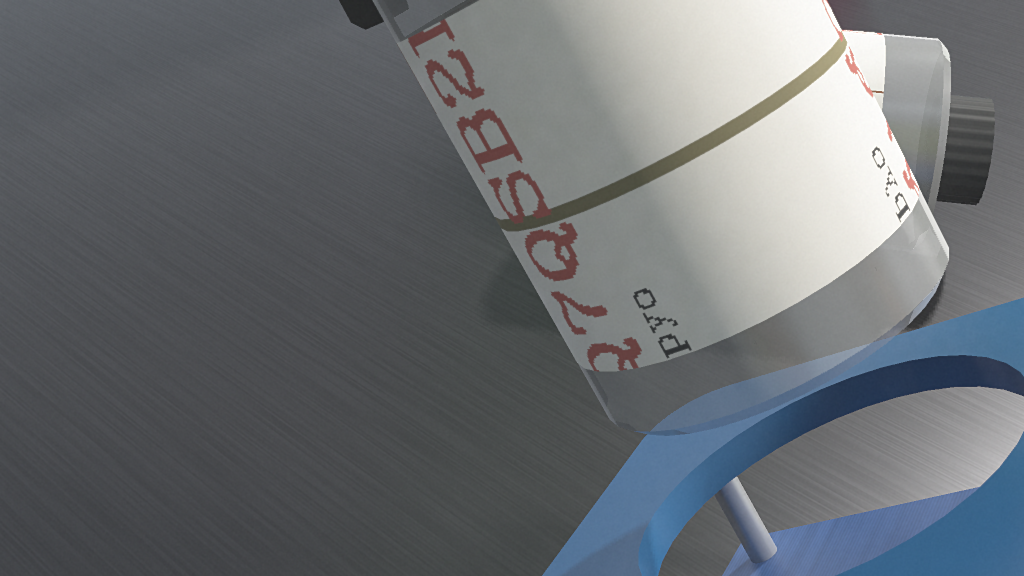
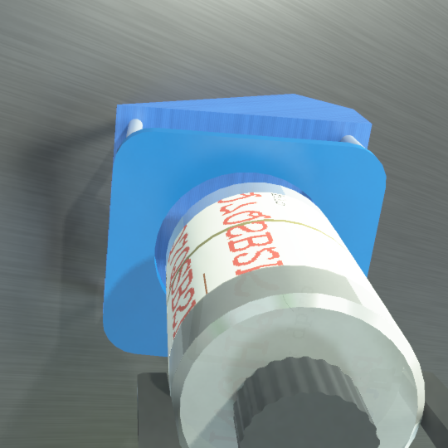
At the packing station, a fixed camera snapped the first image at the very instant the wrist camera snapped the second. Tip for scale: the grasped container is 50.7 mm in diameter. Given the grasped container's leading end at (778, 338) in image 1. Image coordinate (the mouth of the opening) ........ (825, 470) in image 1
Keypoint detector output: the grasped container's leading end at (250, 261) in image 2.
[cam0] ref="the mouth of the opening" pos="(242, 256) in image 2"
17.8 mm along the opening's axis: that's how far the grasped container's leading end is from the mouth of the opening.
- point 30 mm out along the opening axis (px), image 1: (723, 281)
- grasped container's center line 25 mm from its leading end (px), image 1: (693, 179)
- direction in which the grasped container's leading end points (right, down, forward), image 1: [0.48, 0.85, 0.20]
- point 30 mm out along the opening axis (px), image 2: (253, 298)
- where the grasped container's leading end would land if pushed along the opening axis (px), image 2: (243, 238)
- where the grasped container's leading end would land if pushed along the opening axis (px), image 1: (836, 447)
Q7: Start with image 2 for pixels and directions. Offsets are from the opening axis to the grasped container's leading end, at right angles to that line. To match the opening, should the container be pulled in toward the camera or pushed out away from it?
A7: Pushed out
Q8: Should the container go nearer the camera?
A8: No
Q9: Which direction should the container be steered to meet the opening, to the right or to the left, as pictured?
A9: It should be steered to the left.
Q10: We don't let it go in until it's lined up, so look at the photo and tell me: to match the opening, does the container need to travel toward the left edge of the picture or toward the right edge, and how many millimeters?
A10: Toward the left edge, 2.0 mm
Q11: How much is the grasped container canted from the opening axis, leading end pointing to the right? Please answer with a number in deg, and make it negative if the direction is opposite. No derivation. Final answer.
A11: 0
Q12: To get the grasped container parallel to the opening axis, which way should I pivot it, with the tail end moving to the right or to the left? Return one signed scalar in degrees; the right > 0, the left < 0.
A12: 0
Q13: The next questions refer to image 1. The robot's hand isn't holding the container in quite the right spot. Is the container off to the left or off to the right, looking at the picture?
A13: It's off to the right.
